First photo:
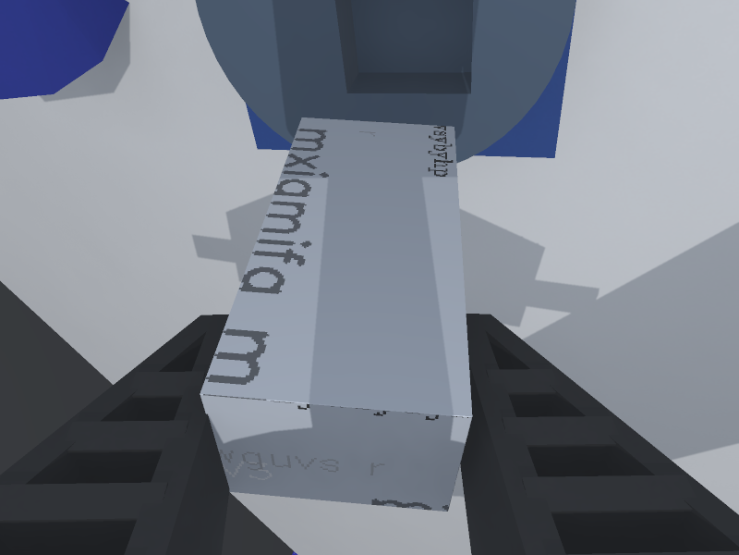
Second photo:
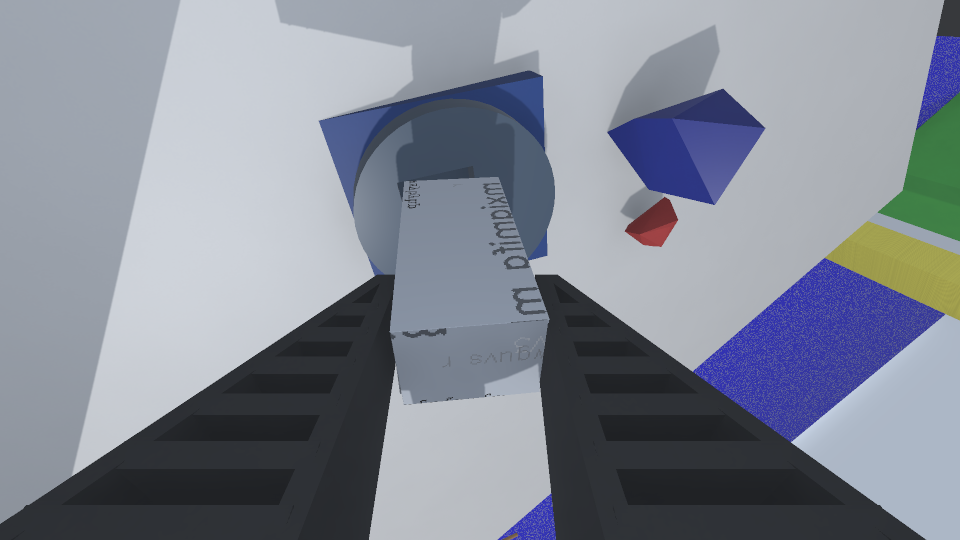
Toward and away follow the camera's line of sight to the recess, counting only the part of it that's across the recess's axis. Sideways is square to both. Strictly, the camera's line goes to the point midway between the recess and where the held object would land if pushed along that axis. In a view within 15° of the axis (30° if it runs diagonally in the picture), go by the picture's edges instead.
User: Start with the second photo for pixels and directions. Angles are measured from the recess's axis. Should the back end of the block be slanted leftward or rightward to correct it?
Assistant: It should be slanted rightward.
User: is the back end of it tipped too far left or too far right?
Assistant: left
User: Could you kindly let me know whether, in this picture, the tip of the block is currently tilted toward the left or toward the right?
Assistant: The tip is tilted toward the right.
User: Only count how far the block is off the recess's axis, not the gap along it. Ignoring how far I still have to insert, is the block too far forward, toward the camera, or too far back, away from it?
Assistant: It's too far forward.
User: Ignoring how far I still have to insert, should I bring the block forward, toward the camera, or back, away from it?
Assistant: I should bring it back.
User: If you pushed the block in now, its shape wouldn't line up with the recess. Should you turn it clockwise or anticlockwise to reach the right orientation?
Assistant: Turn it anticlockwise.
